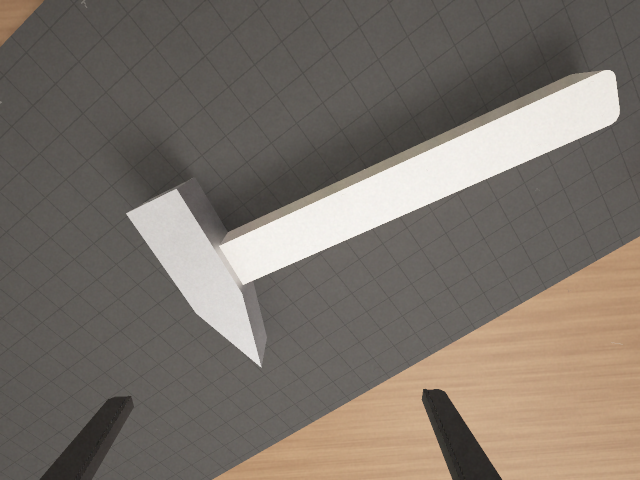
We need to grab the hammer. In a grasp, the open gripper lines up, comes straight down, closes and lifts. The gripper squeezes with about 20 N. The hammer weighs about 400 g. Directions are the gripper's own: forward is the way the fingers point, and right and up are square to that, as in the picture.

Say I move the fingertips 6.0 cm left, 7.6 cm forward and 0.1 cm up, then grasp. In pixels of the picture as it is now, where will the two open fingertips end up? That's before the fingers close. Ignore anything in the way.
(82, 282) and (260, 280)

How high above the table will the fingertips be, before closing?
0.8 cm

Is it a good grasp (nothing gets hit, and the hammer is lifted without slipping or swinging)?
Yes

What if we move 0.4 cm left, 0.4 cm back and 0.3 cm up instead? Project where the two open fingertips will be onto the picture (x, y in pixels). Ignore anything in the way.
(111, 404) and (415, 397)

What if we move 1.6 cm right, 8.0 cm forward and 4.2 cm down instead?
(242, 345) and (398, 342)
